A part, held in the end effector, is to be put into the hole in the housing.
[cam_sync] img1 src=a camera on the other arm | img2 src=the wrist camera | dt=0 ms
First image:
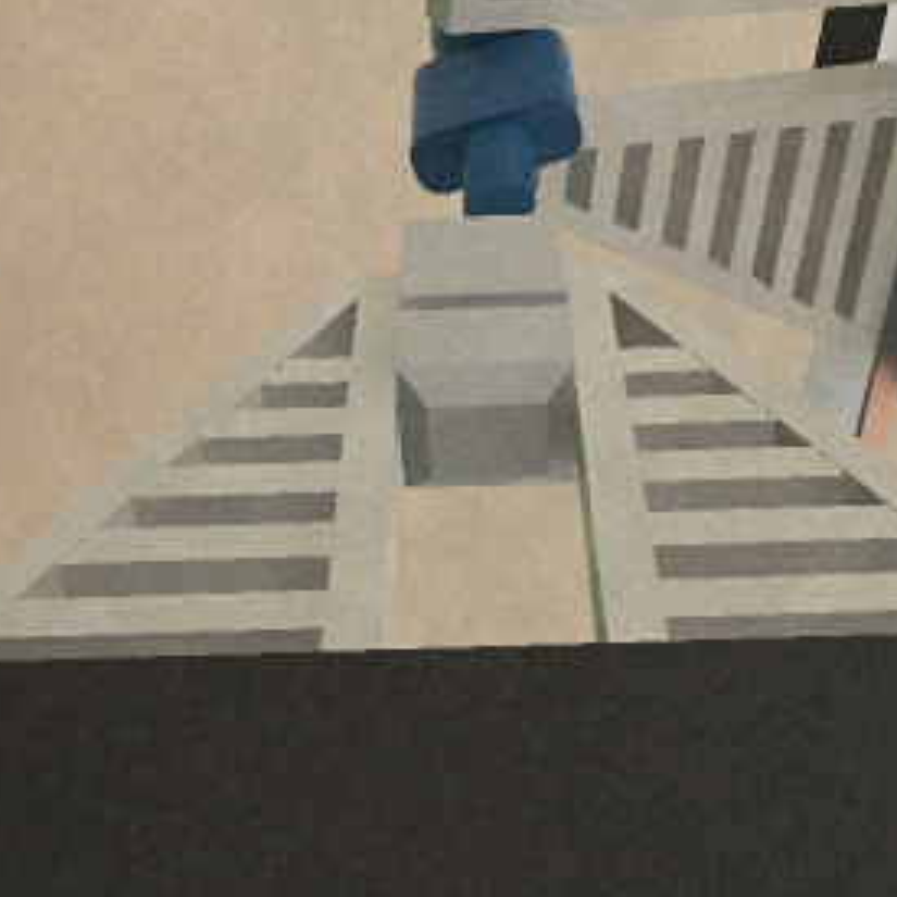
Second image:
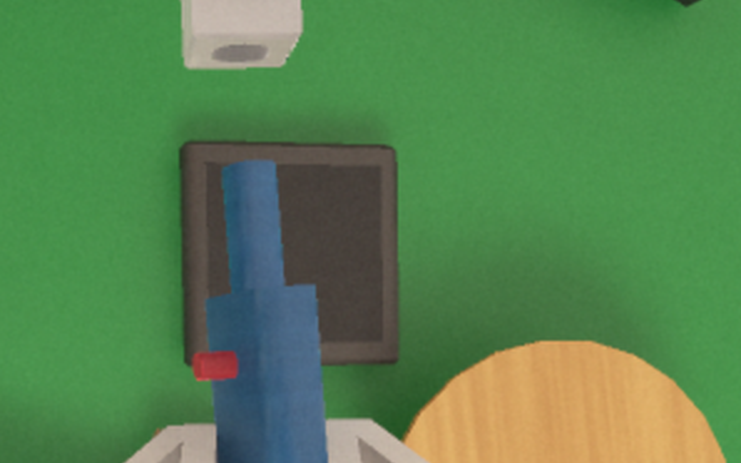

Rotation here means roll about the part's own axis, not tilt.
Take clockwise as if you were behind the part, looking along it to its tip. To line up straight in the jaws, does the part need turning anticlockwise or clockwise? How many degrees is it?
anticlockwise, 23°

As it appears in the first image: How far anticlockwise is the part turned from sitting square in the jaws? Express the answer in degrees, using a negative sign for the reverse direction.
23

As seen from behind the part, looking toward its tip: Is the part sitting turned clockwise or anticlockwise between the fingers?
clockwise

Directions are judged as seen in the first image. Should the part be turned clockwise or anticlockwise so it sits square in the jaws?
clockwise
